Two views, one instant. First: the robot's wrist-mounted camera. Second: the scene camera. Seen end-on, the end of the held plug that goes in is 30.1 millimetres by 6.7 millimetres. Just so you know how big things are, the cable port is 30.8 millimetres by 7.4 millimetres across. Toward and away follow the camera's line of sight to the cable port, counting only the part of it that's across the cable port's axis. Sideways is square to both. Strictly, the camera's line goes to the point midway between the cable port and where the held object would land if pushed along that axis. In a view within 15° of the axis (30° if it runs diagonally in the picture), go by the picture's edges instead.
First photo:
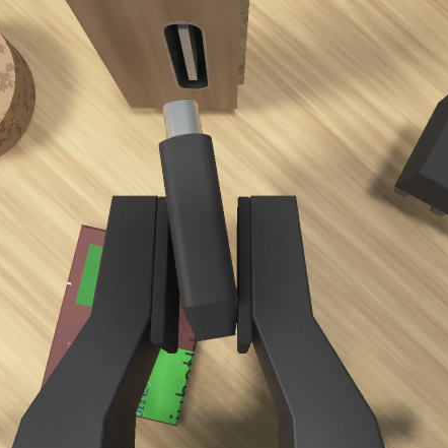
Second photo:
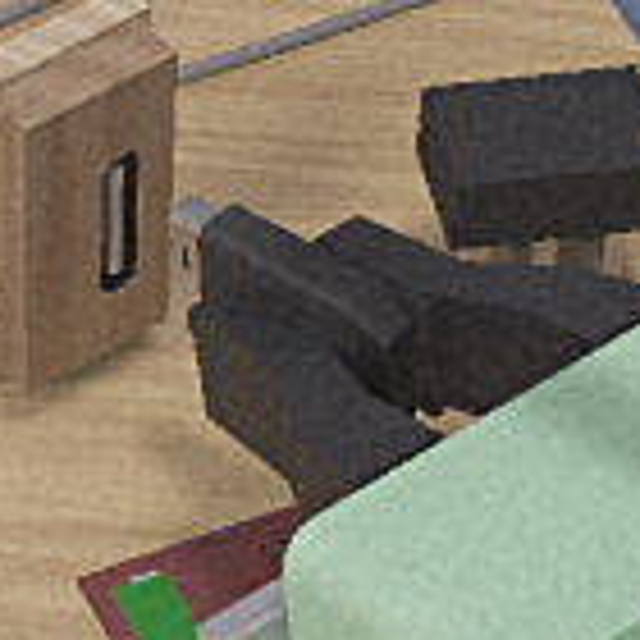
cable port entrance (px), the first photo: (188, 61)
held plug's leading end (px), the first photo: (186, 132)
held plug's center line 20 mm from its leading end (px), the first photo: (200, 222)
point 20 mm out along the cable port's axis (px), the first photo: (188, 149)
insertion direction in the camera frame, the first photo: [0.00, -1.00, 0.06]
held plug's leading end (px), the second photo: (185, 270)
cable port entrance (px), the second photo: (119, 223)
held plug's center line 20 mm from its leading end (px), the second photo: (282, 322)
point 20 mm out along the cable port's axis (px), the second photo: (197, 293)
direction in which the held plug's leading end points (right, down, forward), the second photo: [-0.66, -0.40, 0.64]
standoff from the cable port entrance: 17.0 mm
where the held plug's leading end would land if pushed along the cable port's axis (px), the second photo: (119, 211)
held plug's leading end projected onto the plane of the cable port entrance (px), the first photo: (187, 55)
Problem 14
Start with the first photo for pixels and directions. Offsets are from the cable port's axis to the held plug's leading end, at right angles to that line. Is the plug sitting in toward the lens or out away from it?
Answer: in
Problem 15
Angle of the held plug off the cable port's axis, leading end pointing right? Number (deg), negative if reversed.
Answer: -8.6
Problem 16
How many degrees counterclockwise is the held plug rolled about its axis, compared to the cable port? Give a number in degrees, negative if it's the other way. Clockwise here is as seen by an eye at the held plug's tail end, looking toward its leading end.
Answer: 0.2
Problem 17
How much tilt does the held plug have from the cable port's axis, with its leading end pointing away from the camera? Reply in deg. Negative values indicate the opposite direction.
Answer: 7.0
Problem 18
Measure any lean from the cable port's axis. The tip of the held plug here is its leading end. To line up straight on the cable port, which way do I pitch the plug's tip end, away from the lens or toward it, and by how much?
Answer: Toward the lens, 7.0°
